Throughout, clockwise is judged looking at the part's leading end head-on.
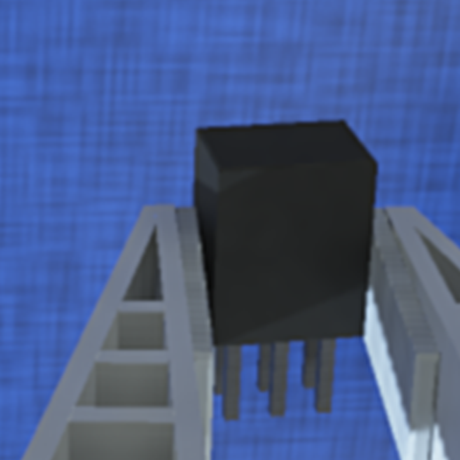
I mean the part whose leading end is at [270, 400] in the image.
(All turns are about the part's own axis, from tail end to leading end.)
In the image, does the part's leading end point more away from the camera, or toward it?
away
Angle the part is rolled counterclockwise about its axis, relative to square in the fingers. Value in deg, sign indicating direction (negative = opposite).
-9
